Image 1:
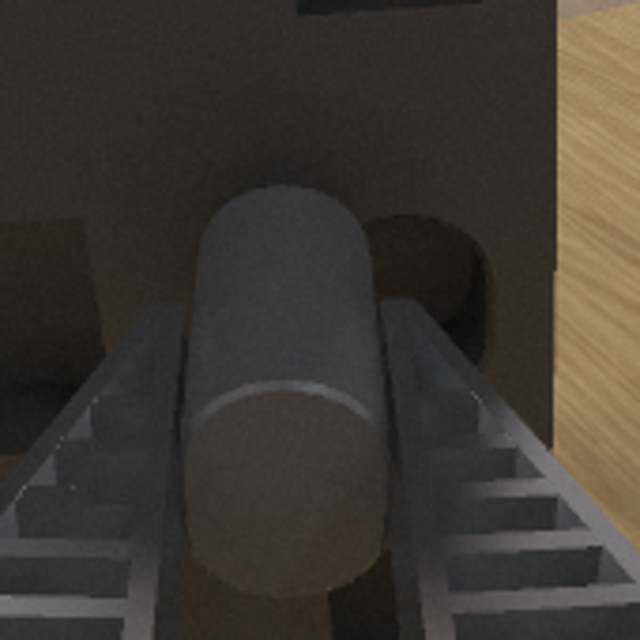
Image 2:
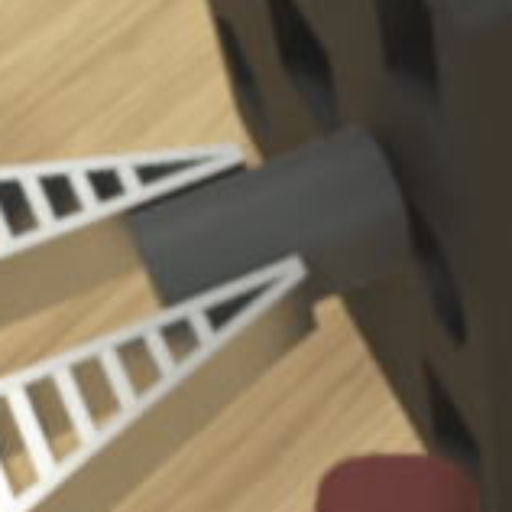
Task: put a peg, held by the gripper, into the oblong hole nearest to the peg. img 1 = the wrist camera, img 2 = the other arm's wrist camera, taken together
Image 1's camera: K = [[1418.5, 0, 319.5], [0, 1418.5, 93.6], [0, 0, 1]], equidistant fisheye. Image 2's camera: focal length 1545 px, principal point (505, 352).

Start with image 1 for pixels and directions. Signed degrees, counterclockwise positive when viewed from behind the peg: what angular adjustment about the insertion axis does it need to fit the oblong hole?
+3.9
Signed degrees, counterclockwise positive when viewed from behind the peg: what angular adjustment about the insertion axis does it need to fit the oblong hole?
+3.9
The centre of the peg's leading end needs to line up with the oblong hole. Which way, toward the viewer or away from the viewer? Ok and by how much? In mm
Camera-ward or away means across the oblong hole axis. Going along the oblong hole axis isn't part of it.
7.9 mm away
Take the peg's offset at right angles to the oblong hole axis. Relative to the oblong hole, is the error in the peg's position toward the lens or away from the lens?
Toward the lens
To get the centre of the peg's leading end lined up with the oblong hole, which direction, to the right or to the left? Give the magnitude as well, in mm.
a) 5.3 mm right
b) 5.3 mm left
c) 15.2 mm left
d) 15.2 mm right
d
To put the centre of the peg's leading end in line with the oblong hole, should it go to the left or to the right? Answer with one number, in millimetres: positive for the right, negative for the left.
15.2
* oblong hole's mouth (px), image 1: (404, 319)
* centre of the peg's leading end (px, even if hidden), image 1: (284, 284)
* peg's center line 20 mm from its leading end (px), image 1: (284, 371)
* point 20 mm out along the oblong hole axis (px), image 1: (418, 408)
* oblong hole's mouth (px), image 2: (435, 278)
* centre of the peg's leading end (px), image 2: (387, 194)
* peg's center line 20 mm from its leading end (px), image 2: (283, 237)
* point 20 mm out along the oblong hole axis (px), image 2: (332, 324)
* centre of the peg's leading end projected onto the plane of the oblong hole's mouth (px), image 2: (394, 191)
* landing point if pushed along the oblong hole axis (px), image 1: (284, 278)
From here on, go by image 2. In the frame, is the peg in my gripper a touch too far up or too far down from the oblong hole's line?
up
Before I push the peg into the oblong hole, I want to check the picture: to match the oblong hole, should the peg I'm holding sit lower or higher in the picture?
lower
